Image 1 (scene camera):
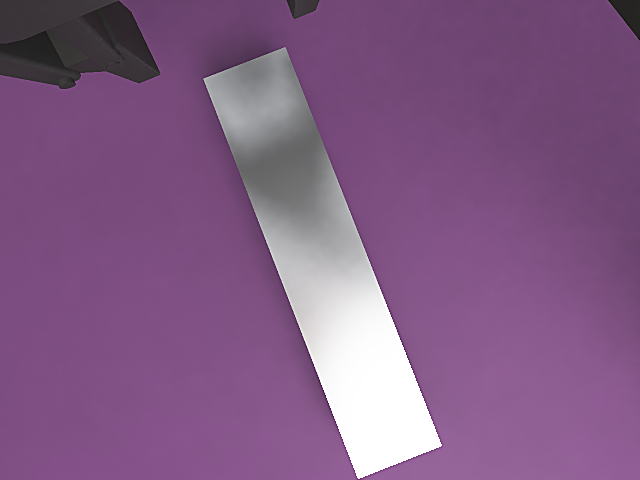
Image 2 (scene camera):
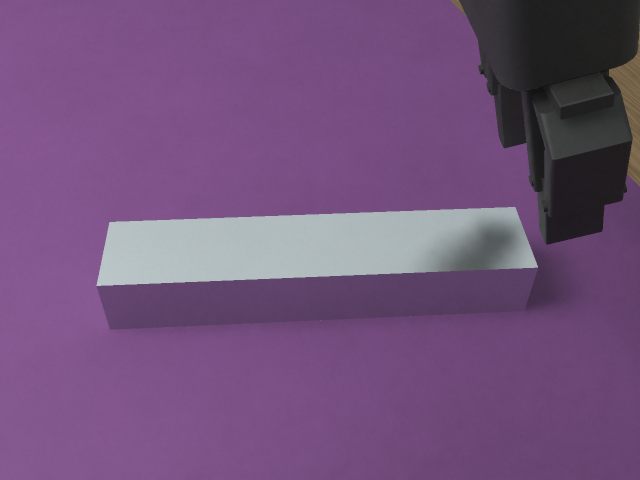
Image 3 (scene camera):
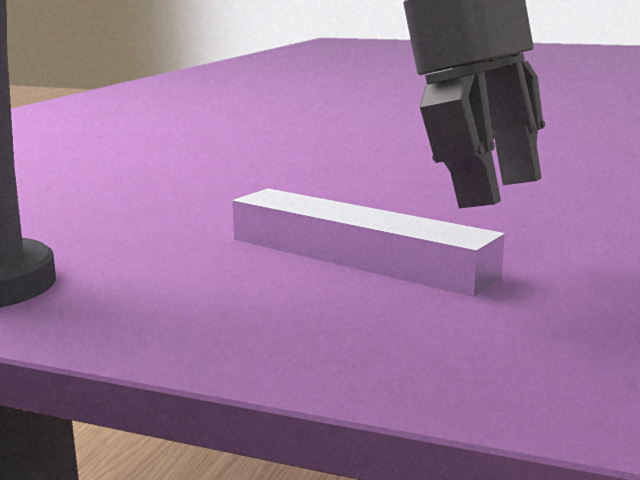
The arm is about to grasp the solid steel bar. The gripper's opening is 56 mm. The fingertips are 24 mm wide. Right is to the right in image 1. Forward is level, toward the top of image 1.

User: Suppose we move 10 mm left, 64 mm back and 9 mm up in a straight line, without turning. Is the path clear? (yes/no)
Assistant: yes
